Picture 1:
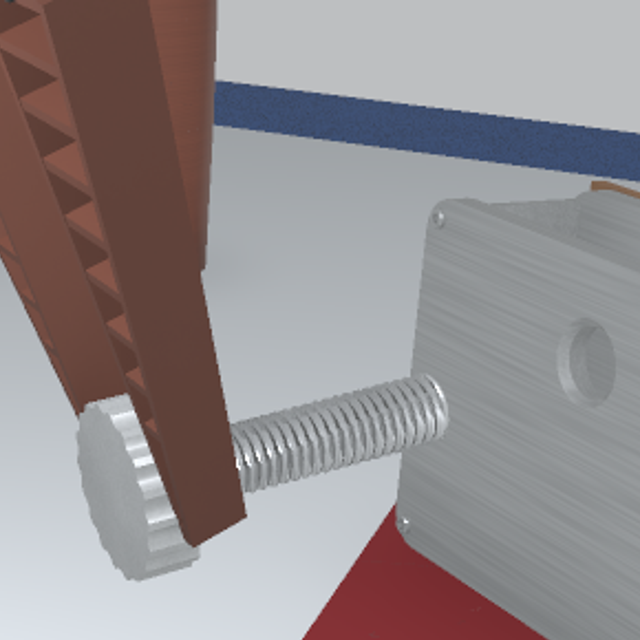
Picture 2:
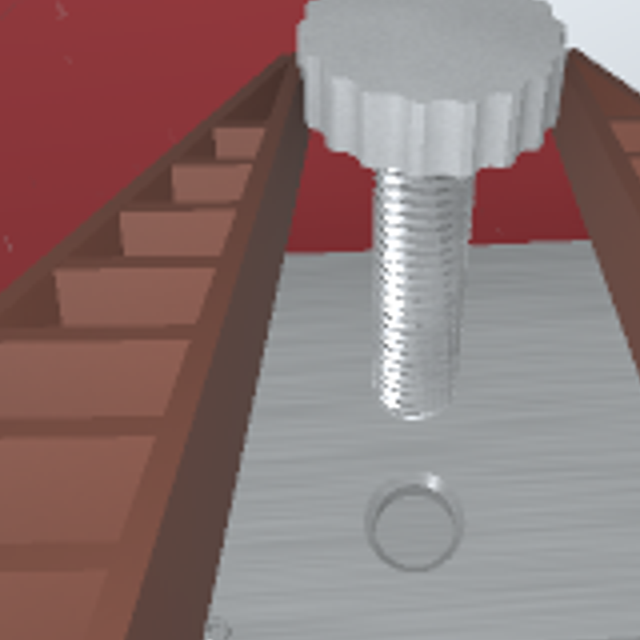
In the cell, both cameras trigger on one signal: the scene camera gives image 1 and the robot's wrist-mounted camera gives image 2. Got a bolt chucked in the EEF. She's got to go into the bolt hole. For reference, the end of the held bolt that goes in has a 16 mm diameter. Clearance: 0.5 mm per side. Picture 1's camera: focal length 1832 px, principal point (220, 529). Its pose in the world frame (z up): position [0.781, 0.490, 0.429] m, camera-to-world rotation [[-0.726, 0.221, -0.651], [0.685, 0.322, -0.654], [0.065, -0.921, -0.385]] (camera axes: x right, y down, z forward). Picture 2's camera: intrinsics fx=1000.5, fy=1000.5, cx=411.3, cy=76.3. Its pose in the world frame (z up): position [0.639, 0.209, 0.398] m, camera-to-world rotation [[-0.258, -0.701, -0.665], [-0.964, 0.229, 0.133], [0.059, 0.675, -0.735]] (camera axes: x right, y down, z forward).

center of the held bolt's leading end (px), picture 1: (431, 406)
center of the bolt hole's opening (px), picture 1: (585, 363)
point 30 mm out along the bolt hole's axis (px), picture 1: (480, 375)
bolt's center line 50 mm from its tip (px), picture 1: (230, 461)
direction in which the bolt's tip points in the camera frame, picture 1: [0.90, -0.25, 0.36]
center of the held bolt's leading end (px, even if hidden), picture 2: (413, 386)
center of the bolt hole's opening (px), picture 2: (414, 520)
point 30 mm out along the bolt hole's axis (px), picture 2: (414, 450)
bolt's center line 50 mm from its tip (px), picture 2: (425, 176)
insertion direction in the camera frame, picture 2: [0.00, 0.74, 0.68]
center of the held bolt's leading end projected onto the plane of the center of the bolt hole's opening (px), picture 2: (413, 491)
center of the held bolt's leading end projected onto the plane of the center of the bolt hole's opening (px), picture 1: (581, 388)
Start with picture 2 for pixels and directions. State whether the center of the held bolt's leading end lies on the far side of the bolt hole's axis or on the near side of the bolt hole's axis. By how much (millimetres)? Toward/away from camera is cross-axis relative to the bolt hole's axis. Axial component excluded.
far side, 6.2 mm
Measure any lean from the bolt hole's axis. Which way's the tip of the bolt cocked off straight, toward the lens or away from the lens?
Toward
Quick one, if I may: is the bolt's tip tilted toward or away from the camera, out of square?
Toward
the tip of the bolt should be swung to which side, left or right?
right
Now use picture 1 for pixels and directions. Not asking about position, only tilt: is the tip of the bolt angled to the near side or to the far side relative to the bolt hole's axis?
near side
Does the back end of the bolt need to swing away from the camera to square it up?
No
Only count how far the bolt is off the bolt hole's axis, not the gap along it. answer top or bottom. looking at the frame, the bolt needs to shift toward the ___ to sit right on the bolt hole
top
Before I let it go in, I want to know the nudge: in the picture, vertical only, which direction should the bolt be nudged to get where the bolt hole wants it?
Up
